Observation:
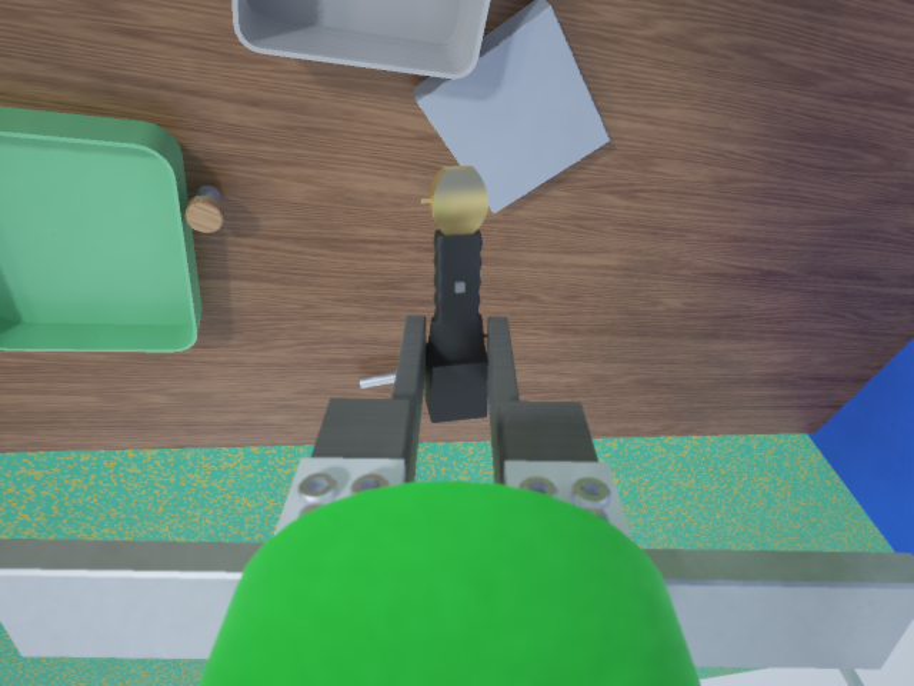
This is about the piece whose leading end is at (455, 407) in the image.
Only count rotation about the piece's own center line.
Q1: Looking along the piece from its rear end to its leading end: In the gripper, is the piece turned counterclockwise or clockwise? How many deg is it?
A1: Counterclockwise, 11.8°
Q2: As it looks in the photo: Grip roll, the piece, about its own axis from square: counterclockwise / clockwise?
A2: Counterclockwise
